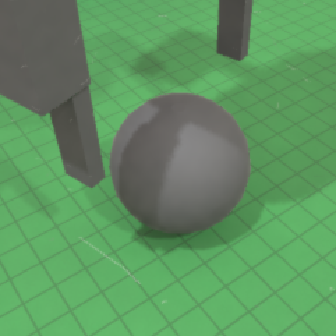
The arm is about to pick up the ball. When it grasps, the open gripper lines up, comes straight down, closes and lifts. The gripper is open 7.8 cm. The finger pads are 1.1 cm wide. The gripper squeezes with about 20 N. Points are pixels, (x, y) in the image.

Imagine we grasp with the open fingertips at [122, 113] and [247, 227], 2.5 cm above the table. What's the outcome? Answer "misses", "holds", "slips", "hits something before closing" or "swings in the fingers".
holds
